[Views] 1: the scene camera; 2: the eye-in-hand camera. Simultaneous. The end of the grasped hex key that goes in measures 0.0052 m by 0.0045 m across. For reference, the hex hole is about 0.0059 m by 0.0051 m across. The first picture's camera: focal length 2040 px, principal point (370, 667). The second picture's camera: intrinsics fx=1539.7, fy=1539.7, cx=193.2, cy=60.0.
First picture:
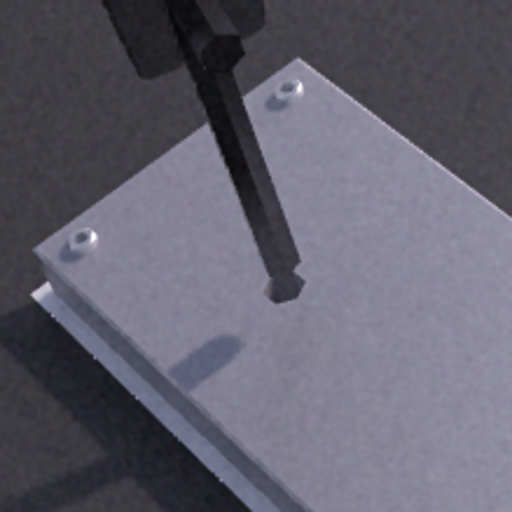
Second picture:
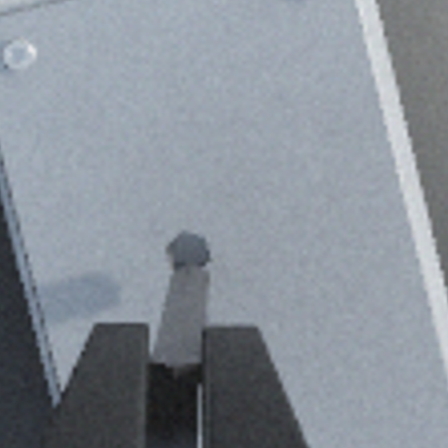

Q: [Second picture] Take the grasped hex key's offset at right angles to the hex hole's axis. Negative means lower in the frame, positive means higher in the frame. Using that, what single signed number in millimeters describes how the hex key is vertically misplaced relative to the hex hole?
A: -2.4 mm
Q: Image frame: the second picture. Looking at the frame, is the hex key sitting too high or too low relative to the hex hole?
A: Too low
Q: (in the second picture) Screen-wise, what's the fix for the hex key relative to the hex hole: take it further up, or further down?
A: Take it further up on the screen.
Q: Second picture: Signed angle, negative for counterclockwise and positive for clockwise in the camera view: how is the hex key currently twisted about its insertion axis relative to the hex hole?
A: 15.1°
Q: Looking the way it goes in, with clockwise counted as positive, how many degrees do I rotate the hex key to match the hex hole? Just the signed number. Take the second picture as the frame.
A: -15.1
